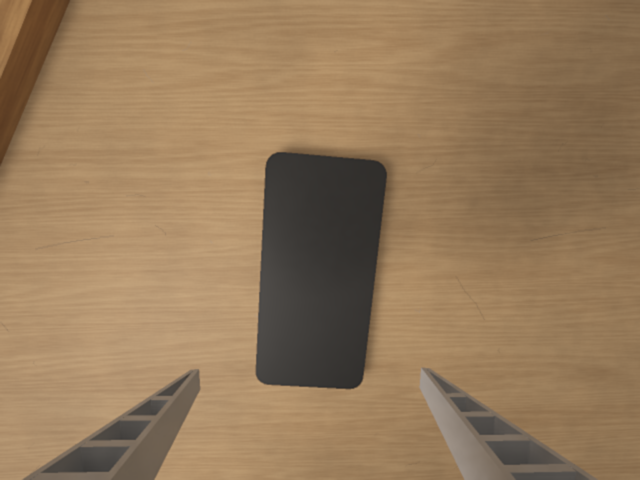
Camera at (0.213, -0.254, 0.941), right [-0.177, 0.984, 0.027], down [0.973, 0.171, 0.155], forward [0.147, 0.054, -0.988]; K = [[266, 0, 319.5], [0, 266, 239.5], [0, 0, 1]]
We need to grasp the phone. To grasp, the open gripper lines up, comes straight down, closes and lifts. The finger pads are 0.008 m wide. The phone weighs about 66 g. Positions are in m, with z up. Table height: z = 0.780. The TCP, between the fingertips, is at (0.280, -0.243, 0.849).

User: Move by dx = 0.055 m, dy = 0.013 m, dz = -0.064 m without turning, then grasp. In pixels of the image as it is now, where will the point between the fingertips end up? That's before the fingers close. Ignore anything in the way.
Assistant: (317, 391)

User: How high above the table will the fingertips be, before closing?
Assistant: 0.005 m

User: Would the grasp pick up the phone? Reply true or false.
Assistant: false

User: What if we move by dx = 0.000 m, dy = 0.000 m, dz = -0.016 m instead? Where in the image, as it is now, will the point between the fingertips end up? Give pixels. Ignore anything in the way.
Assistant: (311, 353)

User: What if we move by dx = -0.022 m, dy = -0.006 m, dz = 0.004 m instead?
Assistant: (305, 327)

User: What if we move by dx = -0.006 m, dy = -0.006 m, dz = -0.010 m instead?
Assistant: (300, 347)

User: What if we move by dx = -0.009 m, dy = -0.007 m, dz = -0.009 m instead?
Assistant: (298, 340)
